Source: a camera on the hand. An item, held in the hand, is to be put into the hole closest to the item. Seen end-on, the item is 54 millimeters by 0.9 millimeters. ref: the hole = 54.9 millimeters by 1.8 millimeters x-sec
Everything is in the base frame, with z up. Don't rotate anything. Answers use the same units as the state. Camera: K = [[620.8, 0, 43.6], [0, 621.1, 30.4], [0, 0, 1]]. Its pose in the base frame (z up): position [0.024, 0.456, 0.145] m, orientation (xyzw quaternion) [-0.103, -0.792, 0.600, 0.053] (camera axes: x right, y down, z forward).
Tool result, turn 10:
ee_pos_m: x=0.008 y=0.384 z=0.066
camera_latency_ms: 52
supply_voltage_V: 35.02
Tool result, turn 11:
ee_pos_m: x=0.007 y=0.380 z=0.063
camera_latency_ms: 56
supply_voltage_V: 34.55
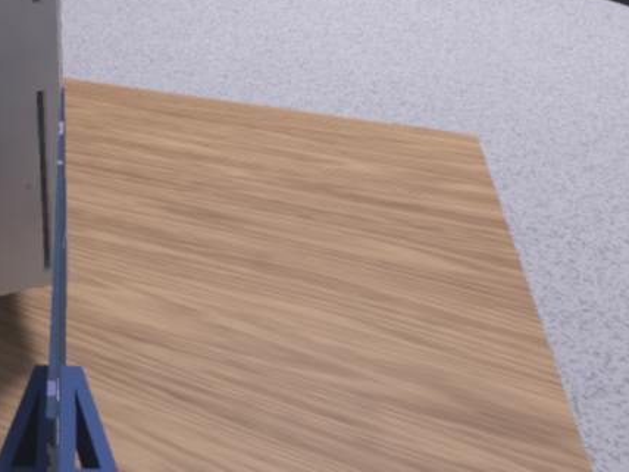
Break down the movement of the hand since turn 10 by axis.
x=-0.001 y=-0.004 z=-0.003

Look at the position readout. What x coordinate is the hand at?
0.007 m

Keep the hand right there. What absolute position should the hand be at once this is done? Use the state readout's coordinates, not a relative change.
x=0.007 y=0.380 z=0.063

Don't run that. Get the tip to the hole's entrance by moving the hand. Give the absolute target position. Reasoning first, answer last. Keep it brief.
Now at x=0.007 y=0.380 z=0.063
Move by x=0.002 y=-0.015 z=-0.007
x: 0.007 + 0.002 = 0.009
y: 0.380 - 0.015 = 0.365
z: 0.063 - 0.007 = 0.056
=> x=0.009 y=0.365 z=0.056
